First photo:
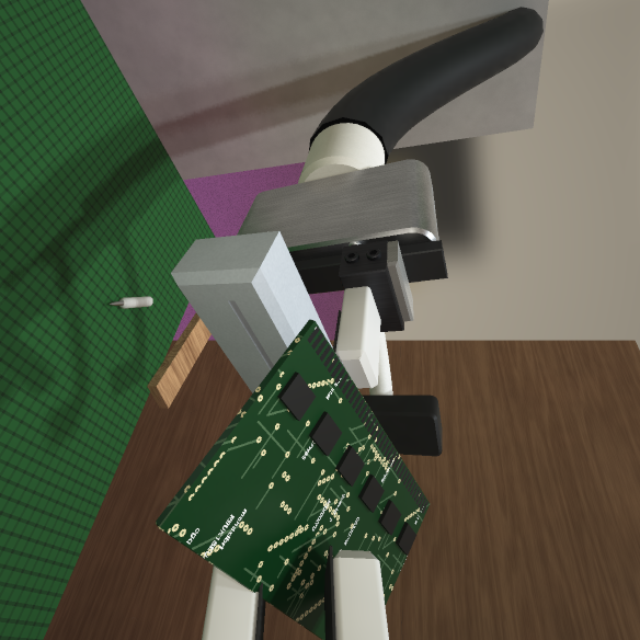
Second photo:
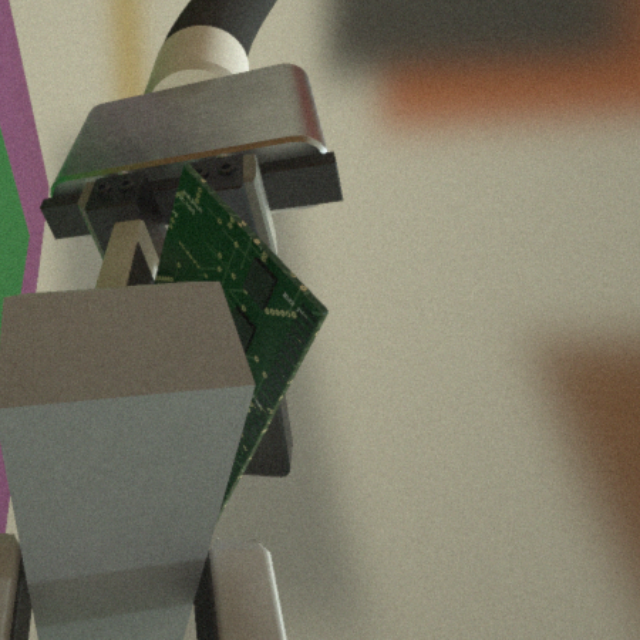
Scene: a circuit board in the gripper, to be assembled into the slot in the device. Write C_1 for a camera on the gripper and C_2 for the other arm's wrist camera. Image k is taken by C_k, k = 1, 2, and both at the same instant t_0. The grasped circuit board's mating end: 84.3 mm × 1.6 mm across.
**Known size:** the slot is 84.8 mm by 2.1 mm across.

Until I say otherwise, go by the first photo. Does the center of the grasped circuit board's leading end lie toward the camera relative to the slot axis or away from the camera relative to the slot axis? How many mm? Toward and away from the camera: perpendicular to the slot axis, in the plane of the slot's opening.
Toward, 14 mm
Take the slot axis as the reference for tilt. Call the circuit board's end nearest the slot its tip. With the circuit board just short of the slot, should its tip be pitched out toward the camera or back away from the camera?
Back away from the camera
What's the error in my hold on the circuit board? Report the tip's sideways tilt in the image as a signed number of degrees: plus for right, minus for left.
17.8°
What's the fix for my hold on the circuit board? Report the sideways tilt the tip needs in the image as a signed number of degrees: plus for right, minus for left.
-17.8°
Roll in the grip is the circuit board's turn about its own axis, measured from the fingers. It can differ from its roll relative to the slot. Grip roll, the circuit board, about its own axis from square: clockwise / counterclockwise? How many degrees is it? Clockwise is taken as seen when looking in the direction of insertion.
Counterclockwise, 33.4°
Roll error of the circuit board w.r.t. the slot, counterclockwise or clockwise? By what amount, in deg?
Counterclockwise, 6.7°
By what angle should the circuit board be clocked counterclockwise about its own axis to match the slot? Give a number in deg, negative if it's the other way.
-6.7
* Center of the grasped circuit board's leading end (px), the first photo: [381, 428]
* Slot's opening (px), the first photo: [290, 397]
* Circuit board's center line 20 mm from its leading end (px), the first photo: [340, 504]
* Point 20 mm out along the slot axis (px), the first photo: [267, 465]
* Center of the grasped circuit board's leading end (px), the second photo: [256, 445]
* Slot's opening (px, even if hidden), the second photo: [119, 494]
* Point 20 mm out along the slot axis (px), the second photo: [109, 392]
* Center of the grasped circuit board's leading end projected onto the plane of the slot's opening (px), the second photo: [268, 482]
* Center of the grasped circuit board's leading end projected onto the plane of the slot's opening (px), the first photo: [385, 403]
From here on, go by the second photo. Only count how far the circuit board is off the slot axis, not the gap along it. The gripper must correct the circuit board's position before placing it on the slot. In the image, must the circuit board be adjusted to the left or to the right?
To the left
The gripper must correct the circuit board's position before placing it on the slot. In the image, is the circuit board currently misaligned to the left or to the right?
To the right
